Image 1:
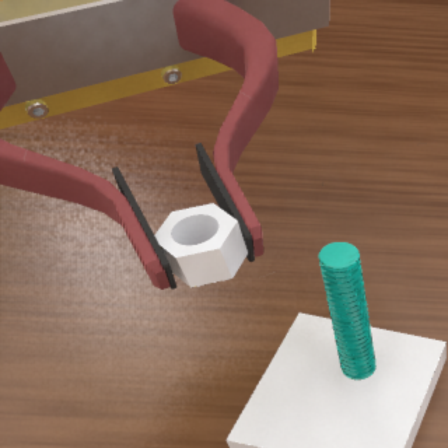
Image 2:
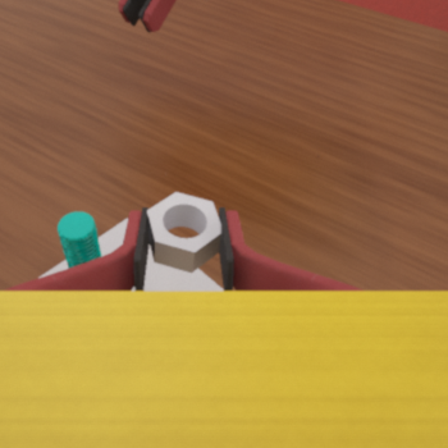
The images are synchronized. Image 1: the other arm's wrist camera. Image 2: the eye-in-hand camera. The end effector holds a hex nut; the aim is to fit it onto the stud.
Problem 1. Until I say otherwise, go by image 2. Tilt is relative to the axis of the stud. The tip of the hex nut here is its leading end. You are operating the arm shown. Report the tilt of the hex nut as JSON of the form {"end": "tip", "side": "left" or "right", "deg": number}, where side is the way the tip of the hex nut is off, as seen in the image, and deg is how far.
{"end": "tip", "side": "left", "deg": 4}
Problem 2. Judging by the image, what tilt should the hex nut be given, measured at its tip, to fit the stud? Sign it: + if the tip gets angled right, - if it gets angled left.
4°
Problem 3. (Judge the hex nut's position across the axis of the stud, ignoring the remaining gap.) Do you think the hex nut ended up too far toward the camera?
Yes
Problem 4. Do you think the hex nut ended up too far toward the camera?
Yes
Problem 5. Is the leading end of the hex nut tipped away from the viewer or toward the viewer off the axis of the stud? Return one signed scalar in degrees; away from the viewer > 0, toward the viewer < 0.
1
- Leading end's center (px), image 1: (209, 260)
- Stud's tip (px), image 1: (338, 253)
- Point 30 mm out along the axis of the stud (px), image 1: (317, 132)
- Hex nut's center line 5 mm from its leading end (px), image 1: (201, 242)
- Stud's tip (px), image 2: (76, 224)
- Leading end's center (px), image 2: (182, 243)
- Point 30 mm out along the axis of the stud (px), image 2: (54, 135)
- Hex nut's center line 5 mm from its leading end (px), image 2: (183, 230)
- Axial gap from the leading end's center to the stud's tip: 3.2 mm
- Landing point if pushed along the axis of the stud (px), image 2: (182, 251)
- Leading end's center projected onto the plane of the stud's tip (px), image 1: (213, 272)
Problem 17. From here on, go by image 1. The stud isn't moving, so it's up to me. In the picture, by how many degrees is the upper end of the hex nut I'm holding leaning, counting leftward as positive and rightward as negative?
4°
